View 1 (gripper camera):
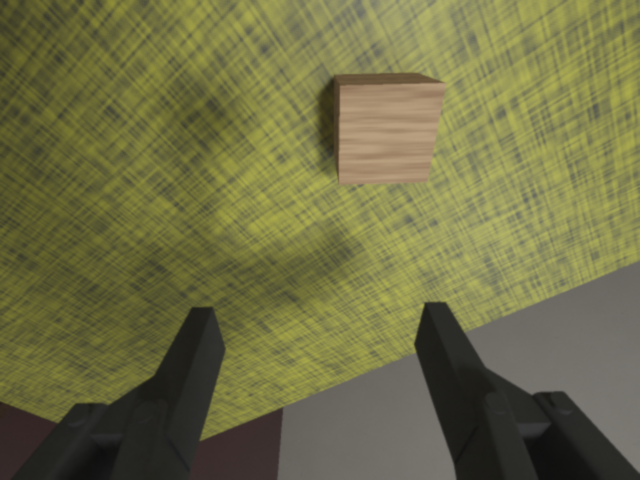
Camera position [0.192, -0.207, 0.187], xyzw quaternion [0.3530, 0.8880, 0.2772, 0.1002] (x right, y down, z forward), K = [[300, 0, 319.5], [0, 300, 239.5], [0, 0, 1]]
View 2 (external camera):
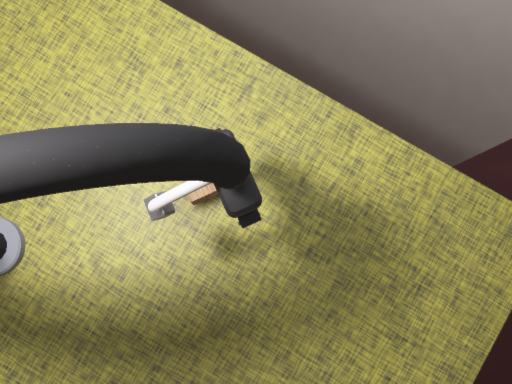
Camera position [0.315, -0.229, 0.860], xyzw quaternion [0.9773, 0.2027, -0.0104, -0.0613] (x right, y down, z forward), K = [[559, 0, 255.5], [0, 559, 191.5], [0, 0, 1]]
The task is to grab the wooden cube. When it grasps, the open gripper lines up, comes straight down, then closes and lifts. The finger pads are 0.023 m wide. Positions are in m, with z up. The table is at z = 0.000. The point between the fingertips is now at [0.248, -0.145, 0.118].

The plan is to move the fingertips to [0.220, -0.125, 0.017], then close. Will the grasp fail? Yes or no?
Yes

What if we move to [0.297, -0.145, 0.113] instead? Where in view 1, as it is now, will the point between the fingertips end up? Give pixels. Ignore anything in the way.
[234, 370]

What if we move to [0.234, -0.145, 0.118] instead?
[350, 307]

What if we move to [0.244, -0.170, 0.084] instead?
[281, 223]

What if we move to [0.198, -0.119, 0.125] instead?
[497, 309]

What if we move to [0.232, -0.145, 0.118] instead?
[355, 304]

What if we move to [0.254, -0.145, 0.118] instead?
[308, 334]

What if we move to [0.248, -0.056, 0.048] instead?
[408, 306]

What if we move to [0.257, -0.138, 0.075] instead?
[313, 270]
